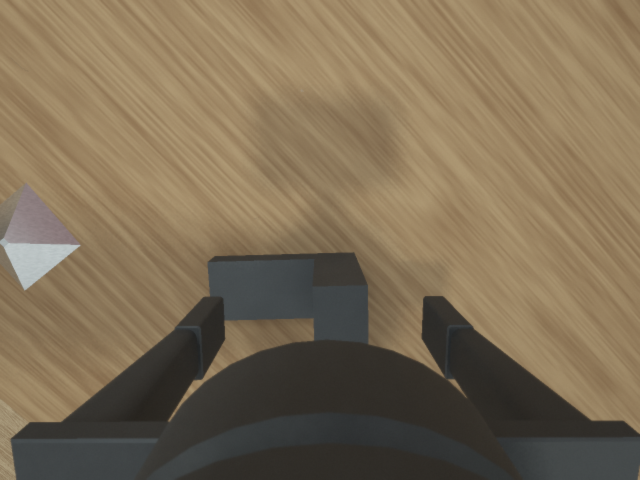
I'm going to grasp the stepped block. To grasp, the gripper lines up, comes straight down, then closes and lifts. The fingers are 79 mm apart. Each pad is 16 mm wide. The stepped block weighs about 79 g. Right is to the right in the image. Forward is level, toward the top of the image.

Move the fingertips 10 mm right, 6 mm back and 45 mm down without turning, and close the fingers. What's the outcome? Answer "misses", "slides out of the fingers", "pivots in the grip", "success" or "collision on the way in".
success

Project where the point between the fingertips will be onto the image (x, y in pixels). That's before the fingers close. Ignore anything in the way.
(341, 298)

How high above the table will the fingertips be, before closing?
34 mm
